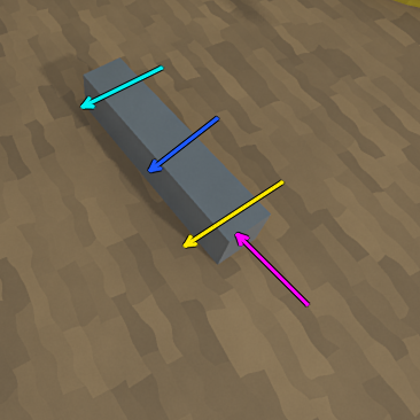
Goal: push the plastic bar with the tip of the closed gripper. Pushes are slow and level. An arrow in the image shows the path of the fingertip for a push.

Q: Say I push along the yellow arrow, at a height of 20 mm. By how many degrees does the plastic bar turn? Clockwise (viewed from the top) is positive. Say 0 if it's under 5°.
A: 30
